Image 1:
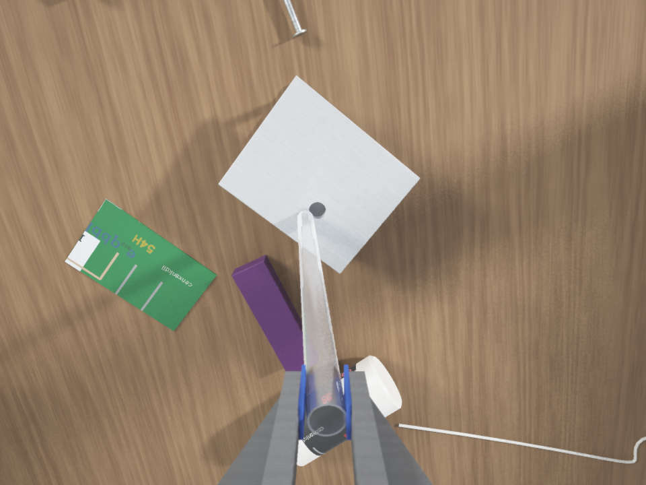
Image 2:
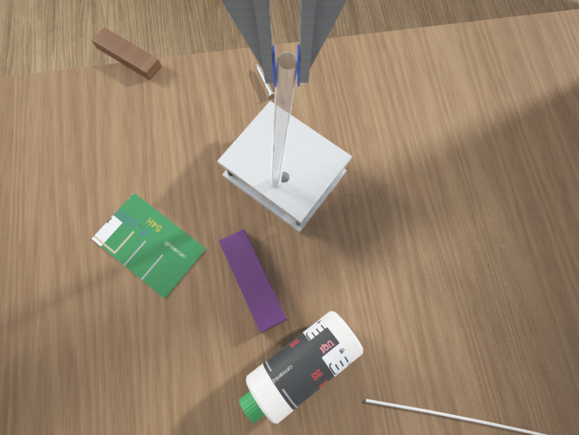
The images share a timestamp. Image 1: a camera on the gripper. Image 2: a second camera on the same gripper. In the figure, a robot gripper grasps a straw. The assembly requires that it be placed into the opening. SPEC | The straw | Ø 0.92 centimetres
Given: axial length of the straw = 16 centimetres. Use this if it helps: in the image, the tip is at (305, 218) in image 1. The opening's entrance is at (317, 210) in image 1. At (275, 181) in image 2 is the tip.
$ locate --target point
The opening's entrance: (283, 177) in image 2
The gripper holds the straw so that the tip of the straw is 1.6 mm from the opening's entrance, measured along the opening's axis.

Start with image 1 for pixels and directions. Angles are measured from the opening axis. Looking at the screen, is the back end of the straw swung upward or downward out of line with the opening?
downward

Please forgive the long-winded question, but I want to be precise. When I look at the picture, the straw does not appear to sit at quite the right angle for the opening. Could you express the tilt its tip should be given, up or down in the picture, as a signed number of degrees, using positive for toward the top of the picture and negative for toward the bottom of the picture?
-3°

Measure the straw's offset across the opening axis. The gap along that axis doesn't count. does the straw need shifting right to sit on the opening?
yes

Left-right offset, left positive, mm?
7.0 mm

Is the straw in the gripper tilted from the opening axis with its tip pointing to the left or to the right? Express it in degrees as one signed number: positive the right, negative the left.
-3

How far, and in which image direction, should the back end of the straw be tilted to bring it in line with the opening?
3° to the left

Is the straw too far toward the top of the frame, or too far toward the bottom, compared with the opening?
Too far toward the bottom

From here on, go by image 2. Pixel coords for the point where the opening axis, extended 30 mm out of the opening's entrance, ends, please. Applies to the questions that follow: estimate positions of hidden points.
(284, 162)

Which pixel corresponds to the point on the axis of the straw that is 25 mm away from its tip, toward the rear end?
(276, 170)

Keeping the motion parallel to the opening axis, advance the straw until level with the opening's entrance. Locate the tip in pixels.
(275, 181)

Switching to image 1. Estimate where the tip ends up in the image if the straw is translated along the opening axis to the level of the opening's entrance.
(305, 217)
